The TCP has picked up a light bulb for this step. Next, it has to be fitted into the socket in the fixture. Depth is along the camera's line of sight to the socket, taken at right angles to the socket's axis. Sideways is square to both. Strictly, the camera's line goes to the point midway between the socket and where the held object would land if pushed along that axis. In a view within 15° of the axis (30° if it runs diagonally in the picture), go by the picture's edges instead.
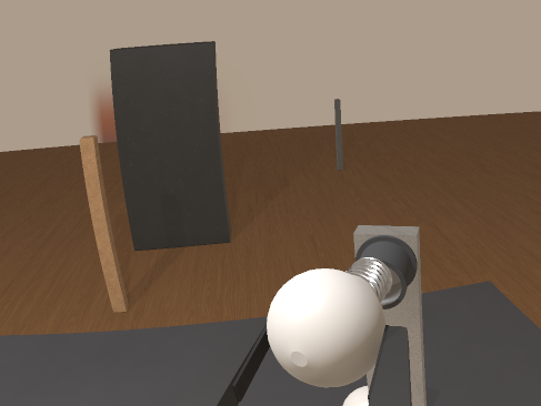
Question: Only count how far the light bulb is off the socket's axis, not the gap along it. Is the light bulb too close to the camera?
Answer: Yes.
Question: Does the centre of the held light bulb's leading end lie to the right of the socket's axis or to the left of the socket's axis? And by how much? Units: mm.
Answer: Left, 3 mm
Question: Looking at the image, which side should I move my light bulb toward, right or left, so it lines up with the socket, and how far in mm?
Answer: Right, 3 mm
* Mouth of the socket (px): [378, 285]
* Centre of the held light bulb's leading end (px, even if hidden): [372, 276]
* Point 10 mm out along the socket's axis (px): [373, 297]
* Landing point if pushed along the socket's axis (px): [374, 271]
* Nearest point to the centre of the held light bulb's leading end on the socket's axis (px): [376, 291]
